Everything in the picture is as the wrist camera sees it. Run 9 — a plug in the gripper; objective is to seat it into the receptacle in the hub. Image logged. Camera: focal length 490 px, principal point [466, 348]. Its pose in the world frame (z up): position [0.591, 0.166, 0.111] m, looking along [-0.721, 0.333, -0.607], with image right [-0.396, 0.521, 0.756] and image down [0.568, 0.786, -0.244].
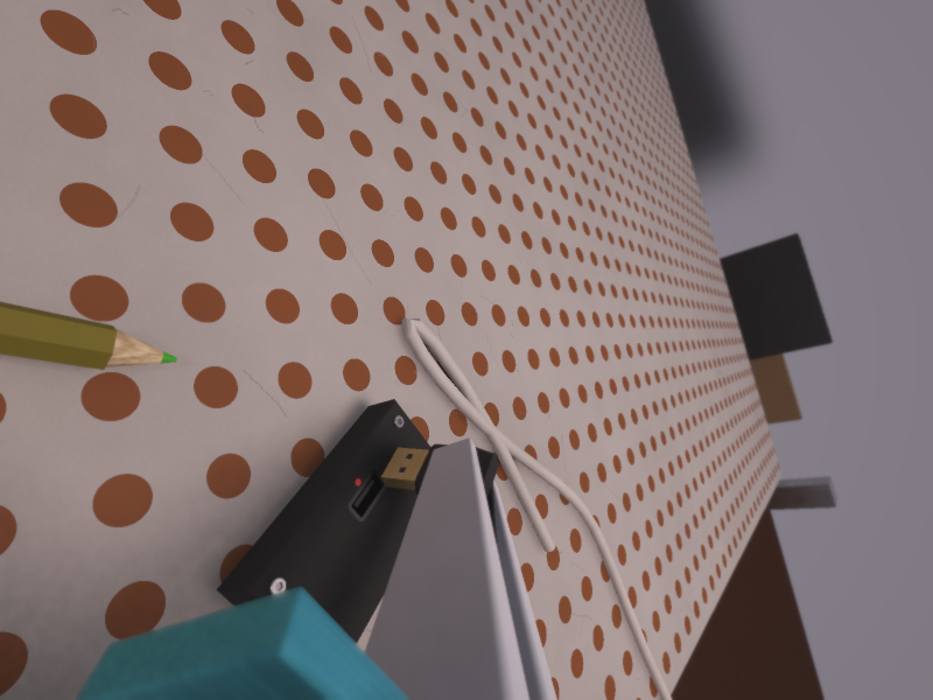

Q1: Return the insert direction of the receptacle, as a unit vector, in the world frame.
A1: [0.00, 0.00, -1.00]
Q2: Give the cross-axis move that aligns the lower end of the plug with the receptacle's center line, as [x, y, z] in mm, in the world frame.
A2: [10.0, 0.9, 0.0]
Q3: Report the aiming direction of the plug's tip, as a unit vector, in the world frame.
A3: [0.10, -0.36, -0.93]
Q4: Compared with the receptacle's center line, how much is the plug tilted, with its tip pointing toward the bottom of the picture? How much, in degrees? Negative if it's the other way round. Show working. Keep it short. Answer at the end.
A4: Tip at [391, 466]
30 mm back along its center line: [484, 476]
If it were straight, that would be at [466, 455]
The difference has a component of 23.0 px toward the bottom of the picture
At about 3.76 px/mm, that's 23.0 / 3.76 = 6.1 mm
Its back end leans asin(6.1 / 30) = 12° that way, so its tip points toward the top of the picture
So: -12
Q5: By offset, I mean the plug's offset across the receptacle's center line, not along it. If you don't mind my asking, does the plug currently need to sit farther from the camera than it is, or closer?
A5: closer
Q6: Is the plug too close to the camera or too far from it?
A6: Too far
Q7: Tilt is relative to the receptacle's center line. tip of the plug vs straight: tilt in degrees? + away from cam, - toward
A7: -19°
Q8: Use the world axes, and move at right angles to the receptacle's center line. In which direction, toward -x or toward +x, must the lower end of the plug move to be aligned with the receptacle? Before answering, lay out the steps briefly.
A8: Move toward the bottom of the picture ≈ 7.4 mm, along [0.67, 0.74, 0.00]
Move away from the viewer ≈ -6.8 mm, along [-0.74, 0.67, 0.00]
x: 7.4 × 0.67 + -6.8 × -0.74 = 10.0 mm
So: +x
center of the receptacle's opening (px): [368, 494]
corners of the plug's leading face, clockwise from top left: [397, 446], [401, 456], [385, 487], [380, 476]
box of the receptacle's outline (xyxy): [350, 472, 384, 518]
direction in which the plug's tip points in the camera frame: [-0.93, 0.00, 0.37]
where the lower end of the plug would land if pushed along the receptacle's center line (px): [384, 467]
